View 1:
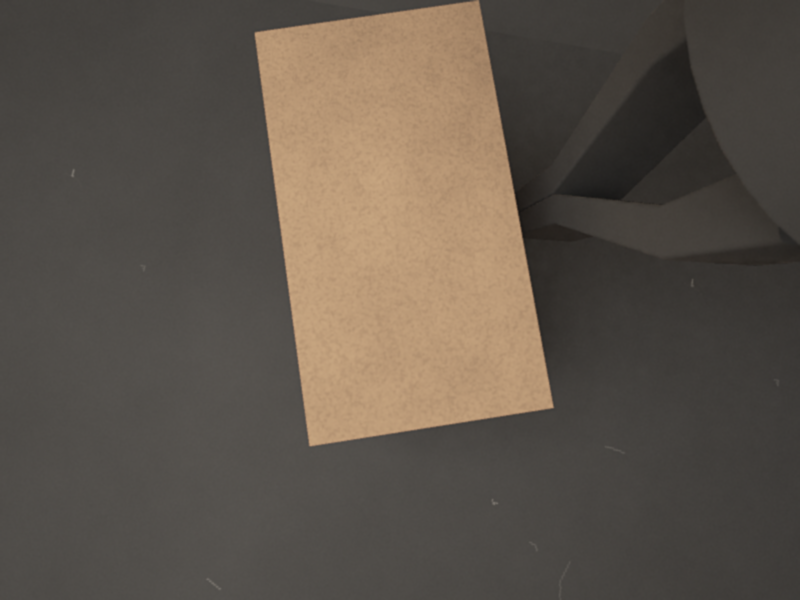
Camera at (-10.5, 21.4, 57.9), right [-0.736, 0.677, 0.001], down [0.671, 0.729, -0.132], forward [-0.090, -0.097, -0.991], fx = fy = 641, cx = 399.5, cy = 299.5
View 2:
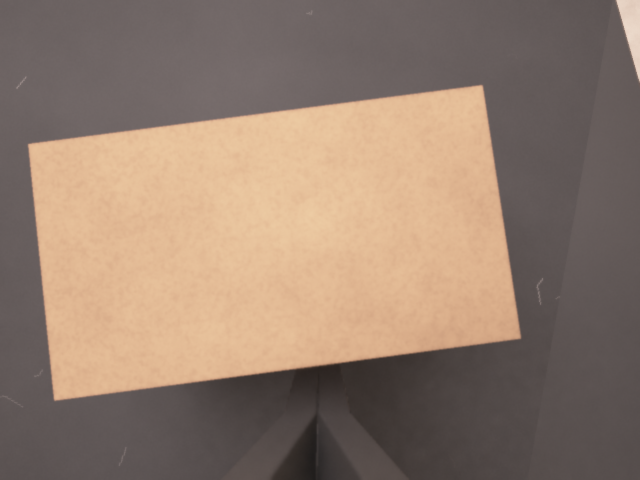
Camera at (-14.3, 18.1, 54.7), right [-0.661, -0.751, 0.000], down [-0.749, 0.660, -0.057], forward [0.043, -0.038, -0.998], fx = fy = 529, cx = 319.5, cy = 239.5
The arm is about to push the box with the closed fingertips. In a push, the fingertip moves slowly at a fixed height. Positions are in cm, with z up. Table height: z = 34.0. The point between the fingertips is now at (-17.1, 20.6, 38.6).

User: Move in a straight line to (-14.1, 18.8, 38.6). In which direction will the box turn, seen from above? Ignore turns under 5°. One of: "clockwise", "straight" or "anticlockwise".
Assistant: straight

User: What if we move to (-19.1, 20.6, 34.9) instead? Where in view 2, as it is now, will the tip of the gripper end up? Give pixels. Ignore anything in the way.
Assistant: (354, 414)

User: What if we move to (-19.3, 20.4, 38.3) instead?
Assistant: (371, 443)

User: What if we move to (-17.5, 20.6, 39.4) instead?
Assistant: (325, 412)

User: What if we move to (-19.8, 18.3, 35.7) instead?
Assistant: (416, 390)

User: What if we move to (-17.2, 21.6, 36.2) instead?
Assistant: (297, 401)

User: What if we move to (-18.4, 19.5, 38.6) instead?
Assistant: (373, 402)
